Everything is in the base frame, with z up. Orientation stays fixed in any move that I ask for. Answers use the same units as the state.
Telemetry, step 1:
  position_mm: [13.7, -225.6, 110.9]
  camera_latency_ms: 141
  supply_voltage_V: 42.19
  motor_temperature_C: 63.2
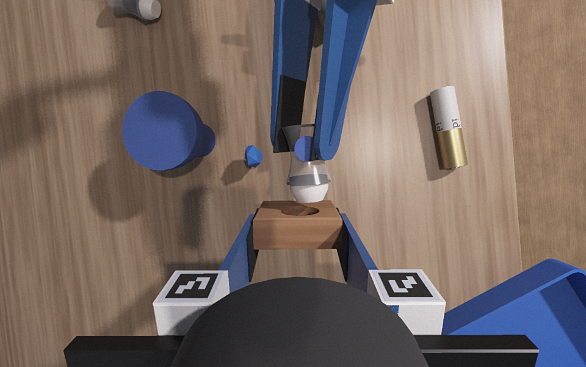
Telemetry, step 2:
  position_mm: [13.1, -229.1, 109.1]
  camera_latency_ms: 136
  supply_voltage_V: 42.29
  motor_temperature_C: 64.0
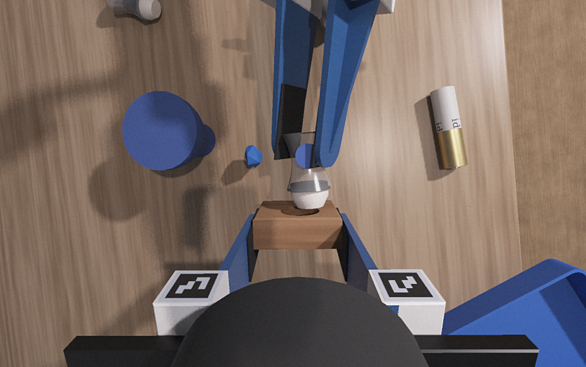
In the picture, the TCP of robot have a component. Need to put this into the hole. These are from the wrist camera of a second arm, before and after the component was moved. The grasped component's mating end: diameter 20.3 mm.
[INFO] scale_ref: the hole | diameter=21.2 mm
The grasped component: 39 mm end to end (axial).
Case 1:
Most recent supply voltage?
42.29 V
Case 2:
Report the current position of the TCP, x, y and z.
[13.1, -229.1, 109.1]
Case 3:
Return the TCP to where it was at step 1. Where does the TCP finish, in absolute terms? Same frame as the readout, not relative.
[13.7, -225.6, 110.9]
